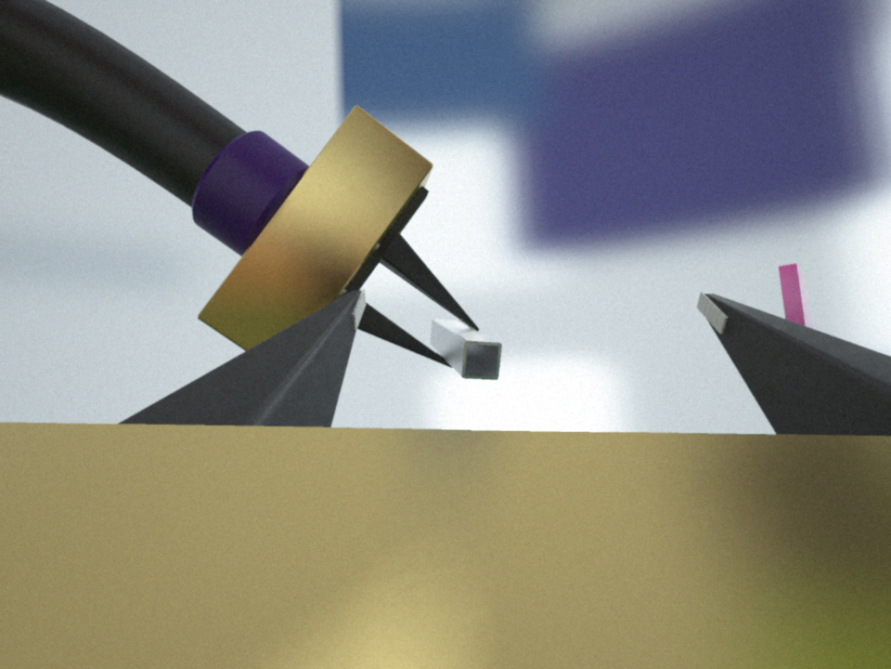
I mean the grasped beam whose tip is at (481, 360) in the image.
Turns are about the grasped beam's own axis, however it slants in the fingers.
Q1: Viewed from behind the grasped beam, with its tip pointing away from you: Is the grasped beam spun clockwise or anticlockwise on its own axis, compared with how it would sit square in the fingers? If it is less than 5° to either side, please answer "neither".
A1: clockwise
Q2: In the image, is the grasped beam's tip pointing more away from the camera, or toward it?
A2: toward
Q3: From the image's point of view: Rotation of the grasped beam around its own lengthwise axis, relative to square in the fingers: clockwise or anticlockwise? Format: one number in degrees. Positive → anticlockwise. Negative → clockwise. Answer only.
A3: +31.6
